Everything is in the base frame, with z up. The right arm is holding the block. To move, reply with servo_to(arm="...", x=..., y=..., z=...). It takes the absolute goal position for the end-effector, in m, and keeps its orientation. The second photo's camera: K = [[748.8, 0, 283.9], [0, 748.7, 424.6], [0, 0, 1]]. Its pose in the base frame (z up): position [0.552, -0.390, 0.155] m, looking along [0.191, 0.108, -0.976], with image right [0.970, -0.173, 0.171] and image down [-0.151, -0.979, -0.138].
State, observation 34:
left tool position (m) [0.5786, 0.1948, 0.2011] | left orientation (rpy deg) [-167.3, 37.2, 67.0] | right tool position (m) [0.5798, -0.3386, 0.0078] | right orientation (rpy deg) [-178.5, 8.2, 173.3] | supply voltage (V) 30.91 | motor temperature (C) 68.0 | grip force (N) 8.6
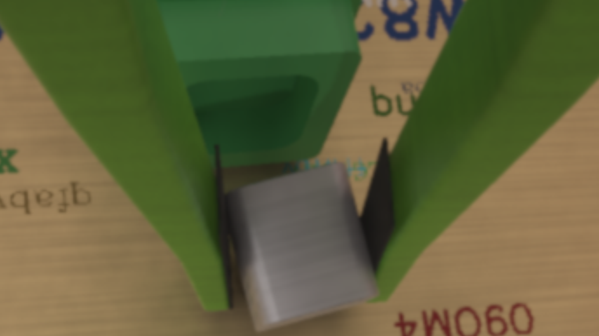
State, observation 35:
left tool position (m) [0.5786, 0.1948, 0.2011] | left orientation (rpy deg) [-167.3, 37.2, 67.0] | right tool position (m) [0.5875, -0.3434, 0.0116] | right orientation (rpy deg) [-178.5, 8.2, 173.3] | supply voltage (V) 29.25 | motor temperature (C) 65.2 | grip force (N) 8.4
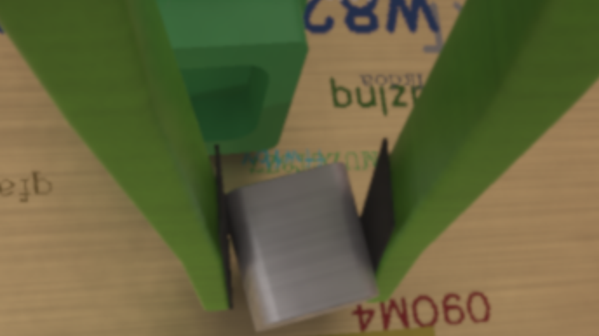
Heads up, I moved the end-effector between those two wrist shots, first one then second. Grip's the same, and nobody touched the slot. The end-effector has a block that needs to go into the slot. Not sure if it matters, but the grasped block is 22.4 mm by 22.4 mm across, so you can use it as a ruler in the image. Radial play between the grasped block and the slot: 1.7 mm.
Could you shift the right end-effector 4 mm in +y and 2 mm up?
servo_to(arm="right", x=0.5875, y=-0.3394, z=0.0136)
